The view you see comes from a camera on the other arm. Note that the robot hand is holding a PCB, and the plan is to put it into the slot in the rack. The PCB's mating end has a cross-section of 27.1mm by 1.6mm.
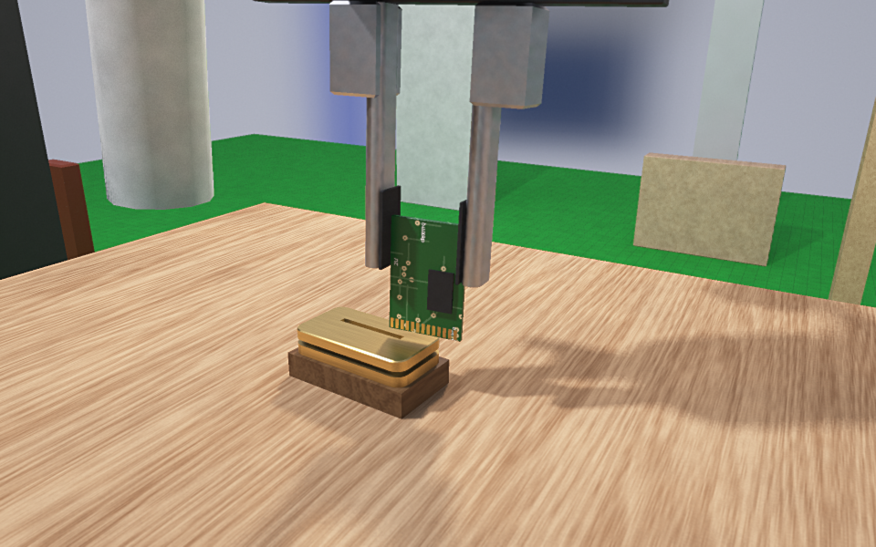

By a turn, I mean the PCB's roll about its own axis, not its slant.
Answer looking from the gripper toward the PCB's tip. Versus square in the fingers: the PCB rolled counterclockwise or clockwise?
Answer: Counterclockwise
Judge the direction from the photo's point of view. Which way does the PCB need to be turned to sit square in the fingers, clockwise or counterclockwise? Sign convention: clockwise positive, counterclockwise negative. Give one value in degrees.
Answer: +3.4
